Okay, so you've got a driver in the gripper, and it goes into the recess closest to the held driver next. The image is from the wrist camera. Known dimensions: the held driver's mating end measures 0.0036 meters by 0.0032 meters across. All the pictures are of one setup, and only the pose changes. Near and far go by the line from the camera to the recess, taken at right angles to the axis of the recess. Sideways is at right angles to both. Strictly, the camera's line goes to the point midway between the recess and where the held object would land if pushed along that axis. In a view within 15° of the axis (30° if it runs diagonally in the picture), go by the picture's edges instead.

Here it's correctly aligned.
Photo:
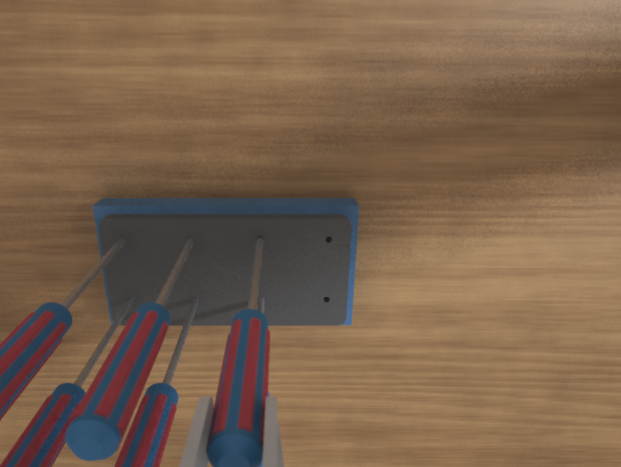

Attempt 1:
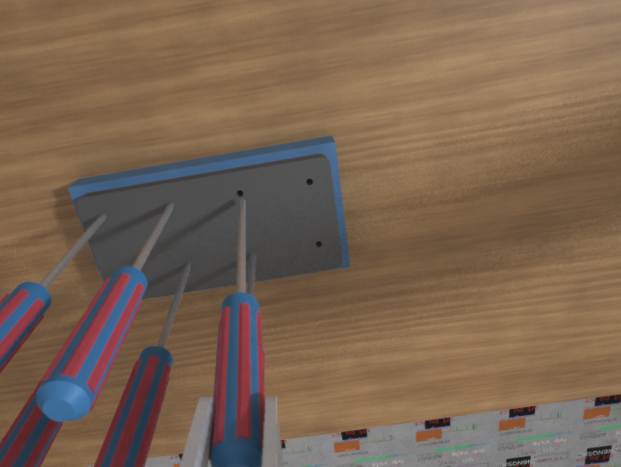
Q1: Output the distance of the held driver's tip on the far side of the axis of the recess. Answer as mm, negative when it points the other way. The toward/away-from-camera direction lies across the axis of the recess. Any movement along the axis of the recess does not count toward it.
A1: 2
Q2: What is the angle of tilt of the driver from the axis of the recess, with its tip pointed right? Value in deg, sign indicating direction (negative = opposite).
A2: -4
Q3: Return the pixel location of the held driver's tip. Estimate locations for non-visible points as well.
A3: [242, 201]
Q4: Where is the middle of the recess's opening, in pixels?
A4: [239, 193]
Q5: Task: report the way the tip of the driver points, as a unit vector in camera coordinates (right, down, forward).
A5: [-0.06, -0.52, 0.85]

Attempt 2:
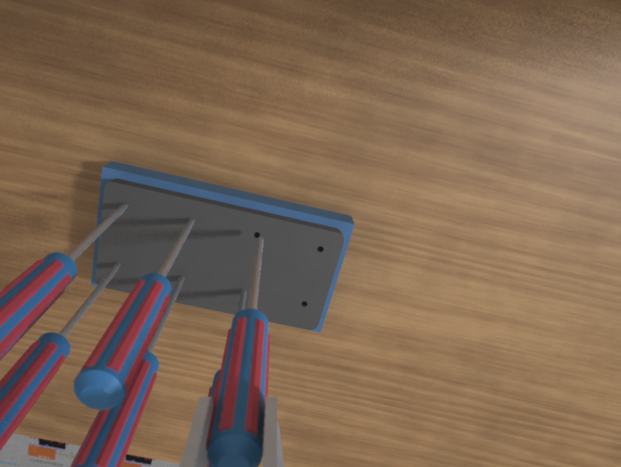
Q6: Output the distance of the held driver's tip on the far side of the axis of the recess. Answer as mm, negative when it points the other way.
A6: -2
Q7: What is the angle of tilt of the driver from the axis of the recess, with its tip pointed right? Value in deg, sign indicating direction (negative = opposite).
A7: 0
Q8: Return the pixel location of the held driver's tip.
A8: [260, 239]
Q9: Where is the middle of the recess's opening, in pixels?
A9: [256, 235]
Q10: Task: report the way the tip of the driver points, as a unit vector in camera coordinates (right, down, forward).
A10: [0.00, -0.37, 0.93]

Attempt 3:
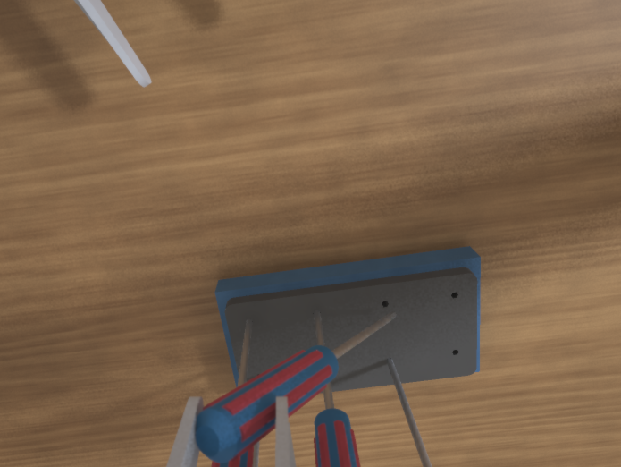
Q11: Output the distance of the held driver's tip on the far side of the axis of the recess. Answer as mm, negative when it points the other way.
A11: 1
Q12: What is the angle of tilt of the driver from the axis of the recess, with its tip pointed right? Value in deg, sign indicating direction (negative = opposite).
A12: 21
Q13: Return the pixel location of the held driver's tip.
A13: [393, 314]
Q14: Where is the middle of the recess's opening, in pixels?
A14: [385, 304]
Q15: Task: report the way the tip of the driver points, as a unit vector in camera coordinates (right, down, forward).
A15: [0.51, -0.07, 0.86]

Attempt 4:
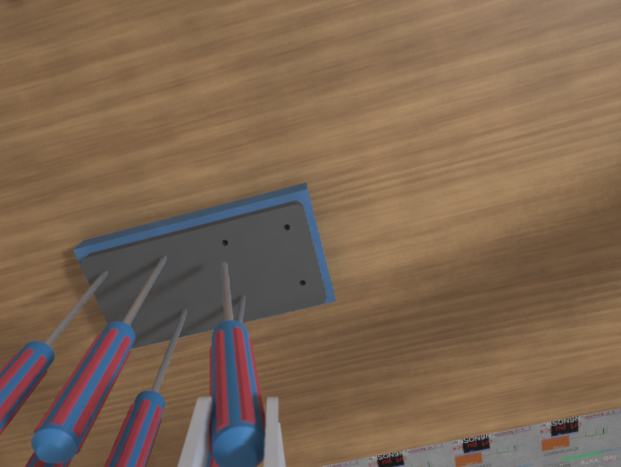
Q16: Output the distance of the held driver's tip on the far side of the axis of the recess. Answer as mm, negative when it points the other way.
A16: 5
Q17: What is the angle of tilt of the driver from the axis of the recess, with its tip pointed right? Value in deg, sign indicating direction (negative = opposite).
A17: -6
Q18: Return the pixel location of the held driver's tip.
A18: [224, 264]
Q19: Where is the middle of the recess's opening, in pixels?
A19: [224, 242]
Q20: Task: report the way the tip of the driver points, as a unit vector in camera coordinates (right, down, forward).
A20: [-0.15, -0.26, 0.95]
